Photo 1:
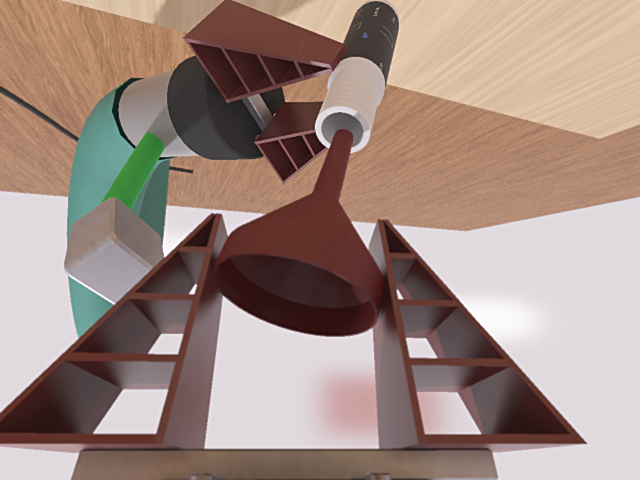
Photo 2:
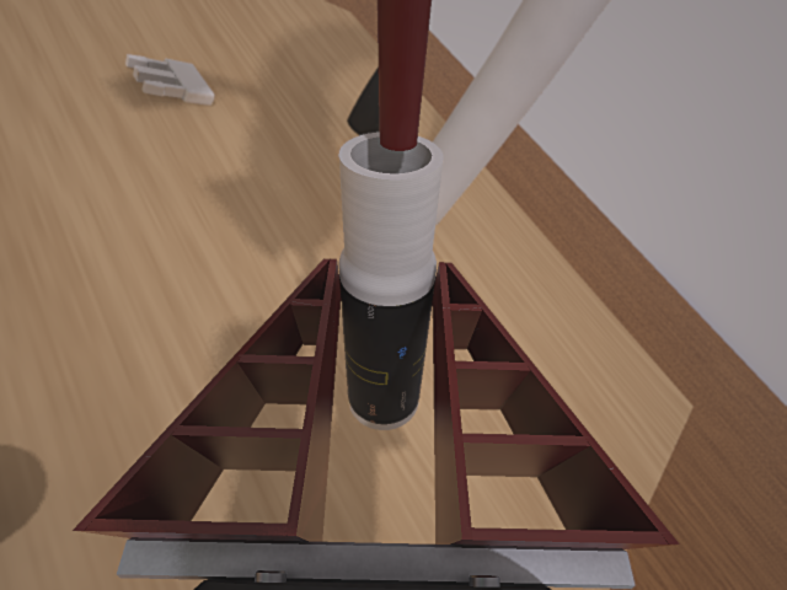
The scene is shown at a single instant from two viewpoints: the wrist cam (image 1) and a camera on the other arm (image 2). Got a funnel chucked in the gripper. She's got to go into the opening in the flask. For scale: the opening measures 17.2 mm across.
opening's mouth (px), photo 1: [342, 131]
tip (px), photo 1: [343, 137]
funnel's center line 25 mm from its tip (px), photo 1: [330, 181]
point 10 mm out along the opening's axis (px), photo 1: [337, 147]
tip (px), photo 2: [398, 142]
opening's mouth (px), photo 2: [391, 153]
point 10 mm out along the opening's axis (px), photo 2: [392, 105]
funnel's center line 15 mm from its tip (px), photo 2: [401, 64]
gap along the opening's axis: 2.2 mm
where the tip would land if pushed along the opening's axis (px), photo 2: [398, 152]
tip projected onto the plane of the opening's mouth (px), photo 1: [344, 133]

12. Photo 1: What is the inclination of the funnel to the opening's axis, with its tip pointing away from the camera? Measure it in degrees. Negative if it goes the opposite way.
0

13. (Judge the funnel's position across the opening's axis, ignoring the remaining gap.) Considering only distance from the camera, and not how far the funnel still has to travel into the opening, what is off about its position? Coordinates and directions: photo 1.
It is too far from the camera

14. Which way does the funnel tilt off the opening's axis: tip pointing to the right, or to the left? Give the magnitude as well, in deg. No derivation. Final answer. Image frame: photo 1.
0°
